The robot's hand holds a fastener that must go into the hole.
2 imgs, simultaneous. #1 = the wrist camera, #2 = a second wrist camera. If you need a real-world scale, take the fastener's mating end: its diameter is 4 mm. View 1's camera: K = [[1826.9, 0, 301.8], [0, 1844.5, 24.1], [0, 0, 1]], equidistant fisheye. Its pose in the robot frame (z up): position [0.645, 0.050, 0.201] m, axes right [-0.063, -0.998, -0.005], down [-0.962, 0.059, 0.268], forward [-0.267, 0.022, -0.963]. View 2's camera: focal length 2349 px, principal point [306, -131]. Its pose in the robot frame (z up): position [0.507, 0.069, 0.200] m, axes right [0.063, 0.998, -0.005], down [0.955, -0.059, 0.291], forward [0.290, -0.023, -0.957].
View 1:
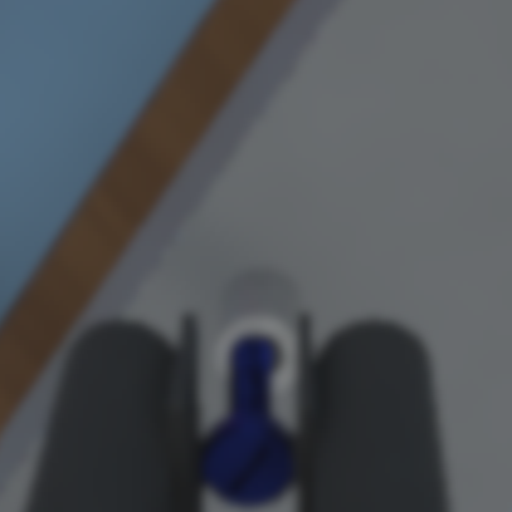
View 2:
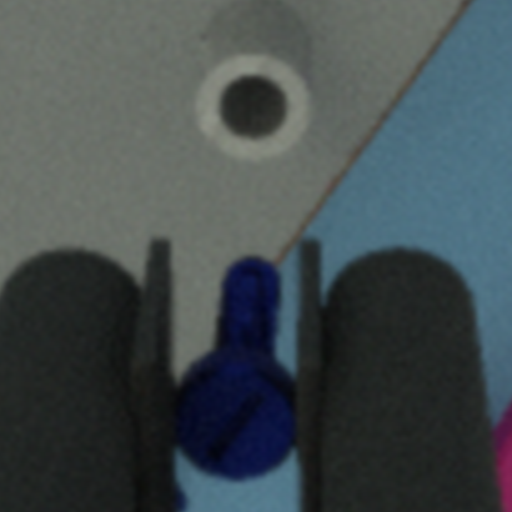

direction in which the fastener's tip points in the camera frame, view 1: [-0.02, -0.30, 0.95]
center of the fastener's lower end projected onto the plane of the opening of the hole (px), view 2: [257, 196]
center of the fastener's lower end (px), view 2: [252, 282]
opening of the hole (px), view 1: [258, 356]
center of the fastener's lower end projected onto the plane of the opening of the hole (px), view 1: [255, 289]
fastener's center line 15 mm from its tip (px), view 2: [239, 389]
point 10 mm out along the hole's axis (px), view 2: [249, 165]

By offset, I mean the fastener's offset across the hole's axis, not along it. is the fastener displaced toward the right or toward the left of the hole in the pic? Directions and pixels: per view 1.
toward the left
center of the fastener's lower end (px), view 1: [250, 352]
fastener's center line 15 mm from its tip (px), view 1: [249, 440]

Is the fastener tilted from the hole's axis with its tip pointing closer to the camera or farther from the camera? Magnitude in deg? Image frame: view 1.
closer, 2°

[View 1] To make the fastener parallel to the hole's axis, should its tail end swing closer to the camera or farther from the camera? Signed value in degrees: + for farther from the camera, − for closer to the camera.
-2

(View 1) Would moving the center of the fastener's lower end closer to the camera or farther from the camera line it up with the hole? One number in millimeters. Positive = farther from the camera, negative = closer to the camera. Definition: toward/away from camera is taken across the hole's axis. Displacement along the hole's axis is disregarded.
+6.8

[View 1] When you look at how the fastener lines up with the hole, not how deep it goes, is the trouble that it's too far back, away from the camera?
No
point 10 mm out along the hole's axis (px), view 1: [255, 405]
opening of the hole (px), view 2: [253, 107]
